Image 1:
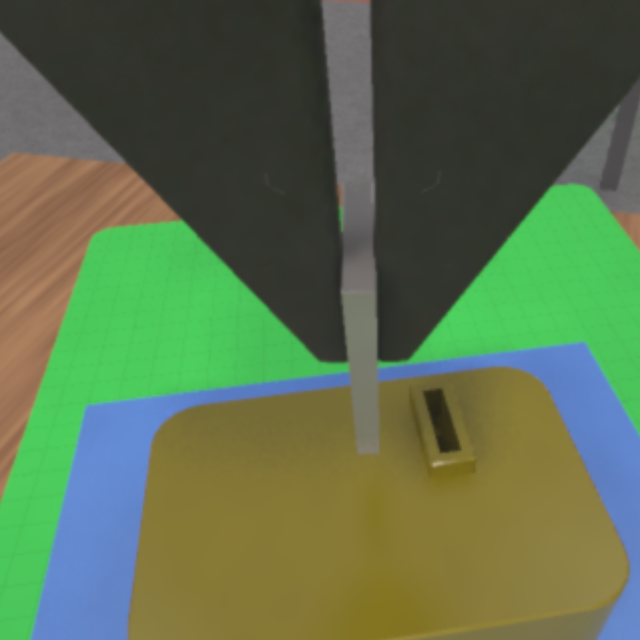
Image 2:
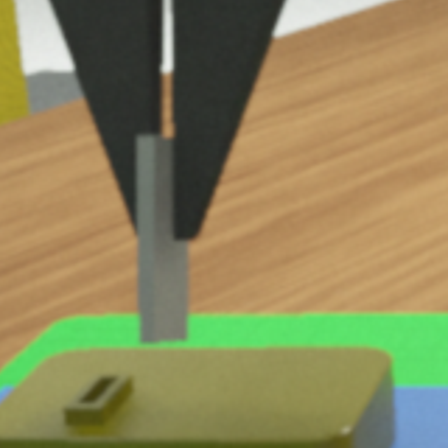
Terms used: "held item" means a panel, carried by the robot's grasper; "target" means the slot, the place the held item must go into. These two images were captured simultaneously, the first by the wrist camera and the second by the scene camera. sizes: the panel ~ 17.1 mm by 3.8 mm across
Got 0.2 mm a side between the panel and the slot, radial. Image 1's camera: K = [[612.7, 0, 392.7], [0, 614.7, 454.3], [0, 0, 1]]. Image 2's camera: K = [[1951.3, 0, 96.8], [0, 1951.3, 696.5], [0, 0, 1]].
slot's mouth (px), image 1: (441, 419)
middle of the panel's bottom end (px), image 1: (368, 410)
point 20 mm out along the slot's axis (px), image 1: (445, 338)
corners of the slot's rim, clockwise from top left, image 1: (422, 390), (442, 388), (461, 450), (440, 453)
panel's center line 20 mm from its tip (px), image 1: (364, 346)
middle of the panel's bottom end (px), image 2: (163, 342)
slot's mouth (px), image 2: (98, 389)
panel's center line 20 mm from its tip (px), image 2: (163, 247)
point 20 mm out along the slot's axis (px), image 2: (87, 300)
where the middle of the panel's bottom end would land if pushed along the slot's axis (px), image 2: (167, 383)
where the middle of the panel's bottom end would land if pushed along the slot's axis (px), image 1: (370, 444)

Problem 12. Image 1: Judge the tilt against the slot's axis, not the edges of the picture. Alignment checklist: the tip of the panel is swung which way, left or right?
left

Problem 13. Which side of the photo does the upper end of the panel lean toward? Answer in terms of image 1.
The right.

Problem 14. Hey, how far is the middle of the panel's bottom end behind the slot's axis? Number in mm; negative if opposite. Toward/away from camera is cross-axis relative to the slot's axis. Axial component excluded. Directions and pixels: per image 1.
-6.6

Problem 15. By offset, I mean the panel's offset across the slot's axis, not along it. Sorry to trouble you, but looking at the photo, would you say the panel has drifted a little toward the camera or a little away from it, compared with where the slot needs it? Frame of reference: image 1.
toward

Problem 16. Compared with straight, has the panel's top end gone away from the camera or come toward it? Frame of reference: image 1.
Toward

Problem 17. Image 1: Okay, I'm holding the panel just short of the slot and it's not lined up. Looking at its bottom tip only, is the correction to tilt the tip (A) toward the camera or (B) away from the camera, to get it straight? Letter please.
A

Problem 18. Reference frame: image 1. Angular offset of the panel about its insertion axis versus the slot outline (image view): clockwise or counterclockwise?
clockwise

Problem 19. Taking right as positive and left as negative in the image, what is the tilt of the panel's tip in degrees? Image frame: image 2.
-6°
